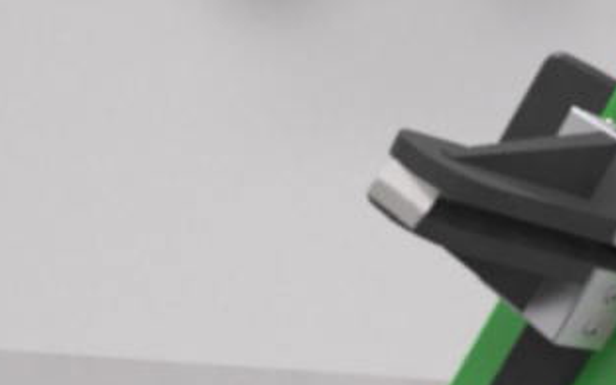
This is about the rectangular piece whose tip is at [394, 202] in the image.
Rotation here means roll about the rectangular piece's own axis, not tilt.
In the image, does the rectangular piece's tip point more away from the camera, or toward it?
toward

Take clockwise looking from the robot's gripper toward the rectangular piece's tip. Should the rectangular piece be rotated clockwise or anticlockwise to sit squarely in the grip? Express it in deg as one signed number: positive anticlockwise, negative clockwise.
-10

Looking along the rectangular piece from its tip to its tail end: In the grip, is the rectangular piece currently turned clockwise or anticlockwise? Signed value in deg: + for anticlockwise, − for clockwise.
-10
